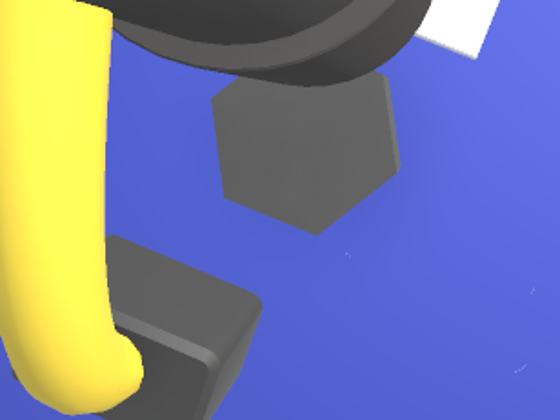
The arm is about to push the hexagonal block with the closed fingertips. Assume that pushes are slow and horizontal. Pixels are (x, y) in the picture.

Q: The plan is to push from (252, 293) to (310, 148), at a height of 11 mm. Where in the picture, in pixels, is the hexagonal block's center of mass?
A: (312, 134)

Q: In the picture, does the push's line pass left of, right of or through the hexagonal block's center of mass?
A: Through it

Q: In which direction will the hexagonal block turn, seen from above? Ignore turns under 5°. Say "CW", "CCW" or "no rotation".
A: no rotation
